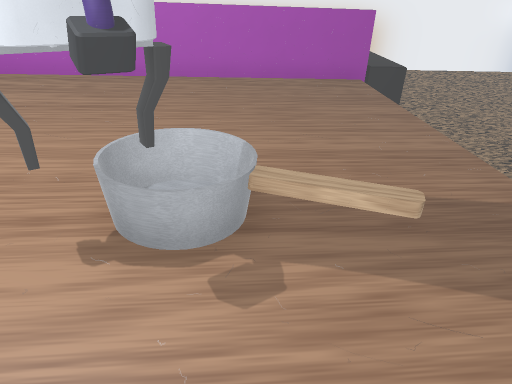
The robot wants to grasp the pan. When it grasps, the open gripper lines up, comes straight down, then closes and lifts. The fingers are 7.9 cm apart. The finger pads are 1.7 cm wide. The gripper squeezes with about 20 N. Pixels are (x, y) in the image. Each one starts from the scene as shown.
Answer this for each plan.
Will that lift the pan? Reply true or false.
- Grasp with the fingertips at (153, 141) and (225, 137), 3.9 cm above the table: false
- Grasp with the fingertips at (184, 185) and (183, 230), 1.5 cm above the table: false
